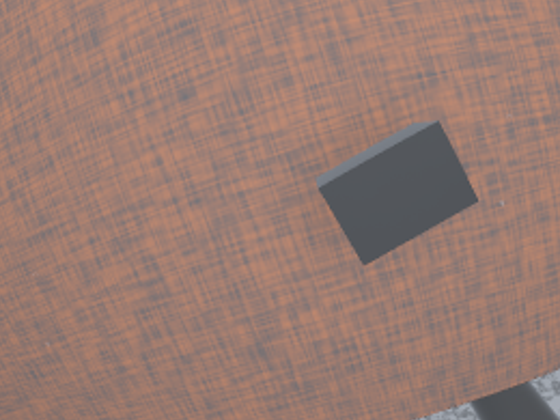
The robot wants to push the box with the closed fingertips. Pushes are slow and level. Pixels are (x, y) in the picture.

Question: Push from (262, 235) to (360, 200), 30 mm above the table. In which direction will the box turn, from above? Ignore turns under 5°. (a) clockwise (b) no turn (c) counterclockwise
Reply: b

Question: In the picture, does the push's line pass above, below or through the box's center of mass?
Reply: Through it

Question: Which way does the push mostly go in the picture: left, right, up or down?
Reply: right
